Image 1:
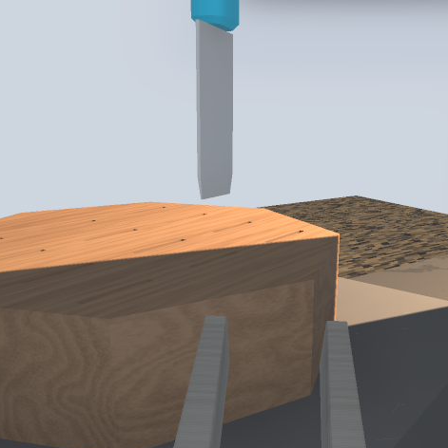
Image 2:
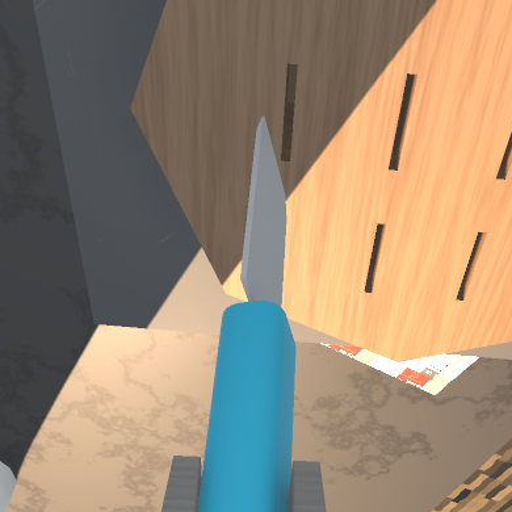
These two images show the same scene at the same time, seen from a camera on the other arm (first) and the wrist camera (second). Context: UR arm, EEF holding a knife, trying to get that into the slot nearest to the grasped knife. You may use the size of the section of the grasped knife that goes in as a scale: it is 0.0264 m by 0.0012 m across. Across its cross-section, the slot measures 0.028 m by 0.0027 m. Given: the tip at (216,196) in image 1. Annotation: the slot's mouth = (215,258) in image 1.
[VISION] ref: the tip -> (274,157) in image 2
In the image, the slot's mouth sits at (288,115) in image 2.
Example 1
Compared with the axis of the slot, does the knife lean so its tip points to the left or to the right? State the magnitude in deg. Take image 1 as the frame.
1° left
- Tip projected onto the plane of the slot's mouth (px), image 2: (280,108)
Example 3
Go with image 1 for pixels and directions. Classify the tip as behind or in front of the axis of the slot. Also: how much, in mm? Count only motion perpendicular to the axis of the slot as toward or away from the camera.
2.9 mm in front
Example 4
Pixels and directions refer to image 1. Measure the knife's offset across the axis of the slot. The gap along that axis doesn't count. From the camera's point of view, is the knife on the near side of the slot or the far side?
The near side.
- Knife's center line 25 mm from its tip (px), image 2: (268,221)
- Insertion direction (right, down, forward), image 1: [-0.02, 0.95, 0.31]
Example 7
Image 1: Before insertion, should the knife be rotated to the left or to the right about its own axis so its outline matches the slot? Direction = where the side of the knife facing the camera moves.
Left
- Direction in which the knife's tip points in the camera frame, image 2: [0.05, -0.80, 0.60]
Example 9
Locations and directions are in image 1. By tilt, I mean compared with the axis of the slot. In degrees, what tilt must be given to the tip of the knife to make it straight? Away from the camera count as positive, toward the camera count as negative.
+3°
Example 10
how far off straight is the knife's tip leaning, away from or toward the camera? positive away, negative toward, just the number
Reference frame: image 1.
-3°
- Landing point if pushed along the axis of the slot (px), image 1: (217,260)
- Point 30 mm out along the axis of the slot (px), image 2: (282,175)
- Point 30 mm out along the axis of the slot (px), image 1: (213,181)
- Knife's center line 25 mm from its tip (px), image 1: (215,126)
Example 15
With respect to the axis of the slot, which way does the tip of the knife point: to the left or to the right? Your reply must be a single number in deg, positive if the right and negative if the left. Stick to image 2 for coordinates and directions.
-1
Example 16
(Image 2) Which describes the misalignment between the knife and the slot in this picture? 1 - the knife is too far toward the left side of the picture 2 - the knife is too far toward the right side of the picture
1
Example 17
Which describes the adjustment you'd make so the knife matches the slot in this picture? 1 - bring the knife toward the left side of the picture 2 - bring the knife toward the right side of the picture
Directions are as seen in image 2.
2
